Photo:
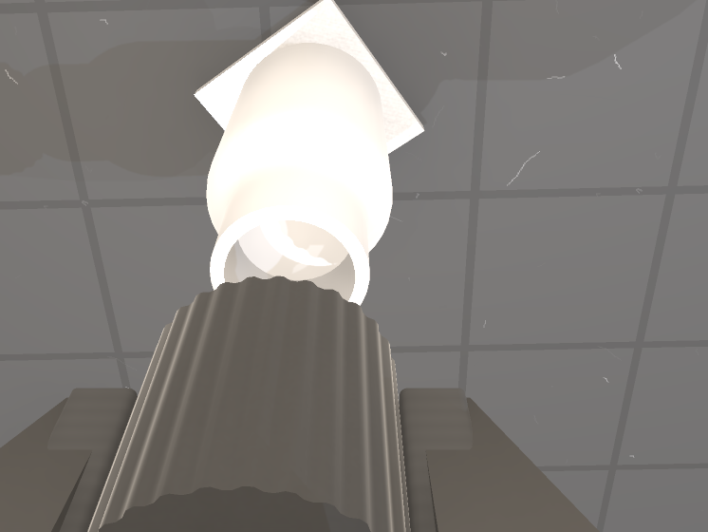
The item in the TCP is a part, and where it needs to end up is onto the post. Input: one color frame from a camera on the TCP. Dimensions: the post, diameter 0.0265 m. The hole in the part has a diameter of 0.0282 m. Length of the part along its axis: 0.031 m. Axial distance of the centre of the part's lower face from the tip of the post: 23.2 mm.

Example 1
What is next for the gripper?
It's lined up and straight, so slide it straight on.
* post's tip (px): (289, 277)
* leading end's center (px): (275, 376)
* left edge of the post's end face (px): (212, 267)
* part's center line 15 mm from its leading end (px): (263, 465)
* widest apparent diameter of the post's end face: 154 px
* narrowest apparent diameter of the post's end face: 127 px
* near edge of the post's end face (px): (298, 210)
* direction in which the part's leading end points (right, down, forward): [0.00, -0.45, 0.89]
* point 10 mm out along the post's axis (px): (284, 314)
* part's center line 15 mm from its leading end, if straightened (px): (263, 466)
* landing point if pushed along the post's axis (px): (288, 278)
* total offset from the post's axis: 0.3 mm
